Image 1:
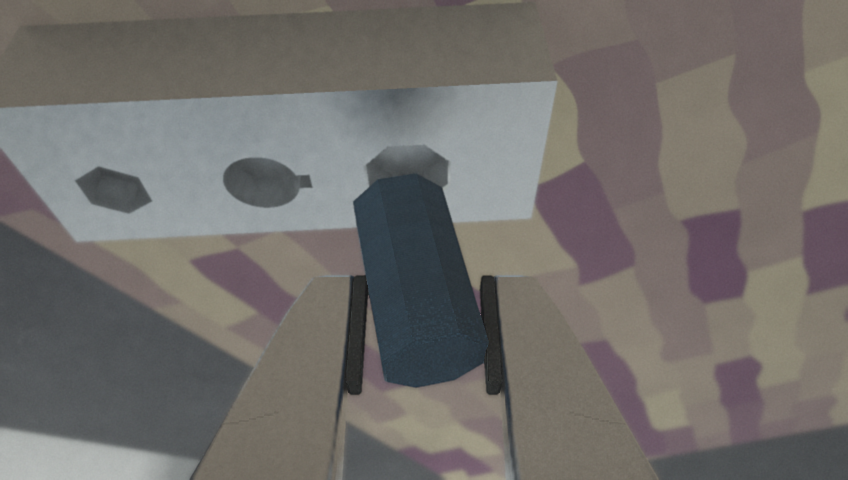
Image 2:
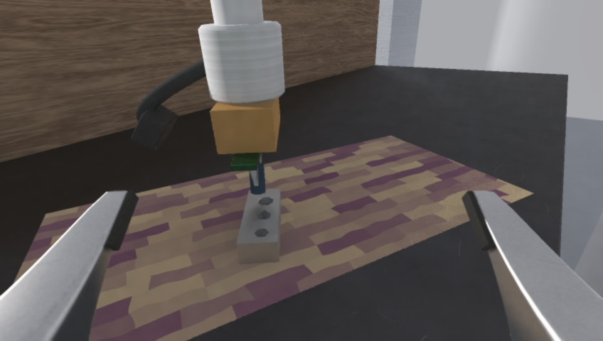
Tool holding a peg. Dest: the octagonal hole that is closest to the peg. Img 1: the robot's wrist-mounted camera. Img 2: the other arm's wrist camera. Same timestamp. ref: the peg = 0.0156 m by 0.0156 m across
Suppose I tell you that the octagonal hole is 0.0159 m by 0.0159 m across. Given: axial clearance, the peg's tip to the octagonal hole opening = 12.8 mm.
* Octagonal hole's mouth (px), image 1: [408, 176]
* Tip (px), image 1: [398, 204]
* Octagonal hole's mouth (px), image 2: [265, 200]
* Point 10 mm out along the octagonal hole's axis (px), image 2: [264, 193]
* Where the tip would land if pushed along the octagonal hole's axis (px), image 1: [396, 152]
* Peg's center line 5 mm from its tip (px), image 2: [258, 187]
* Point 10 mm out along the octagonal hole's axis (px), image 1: [409, 215]
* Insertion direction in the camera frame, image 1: [-0.05, -0.80, 0.60]
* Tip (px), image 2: [258, 192]
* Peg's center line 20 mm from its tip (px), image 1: [421, 300]

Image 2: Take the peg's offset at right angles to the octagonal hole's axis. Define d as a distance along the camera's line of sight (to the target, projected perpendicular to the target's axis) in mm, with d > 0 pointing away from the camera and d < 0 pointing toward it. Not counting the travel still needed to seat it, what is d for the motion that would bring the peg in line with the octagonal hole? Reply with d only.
1
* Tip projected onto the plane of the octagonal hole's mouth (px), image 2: [259, 202]

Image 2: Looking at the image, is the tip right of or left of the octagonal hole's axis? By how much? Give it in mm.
7 mm left

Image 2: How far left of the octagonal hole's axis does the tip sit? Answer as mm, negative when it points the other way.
7

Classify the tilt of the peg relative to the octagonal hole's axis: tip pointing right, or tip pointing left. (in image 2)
Left
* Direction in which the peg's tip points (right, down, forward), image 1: [-0.20, -0.79, 0.58]

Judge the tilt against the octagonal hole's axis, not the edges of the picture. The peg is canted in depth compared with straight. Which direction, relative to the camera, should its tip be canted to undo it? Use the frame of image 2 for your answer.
Away from the camera

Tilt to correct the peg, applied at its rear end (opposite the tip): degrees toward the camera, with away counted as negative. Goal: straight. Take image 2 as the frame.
9°
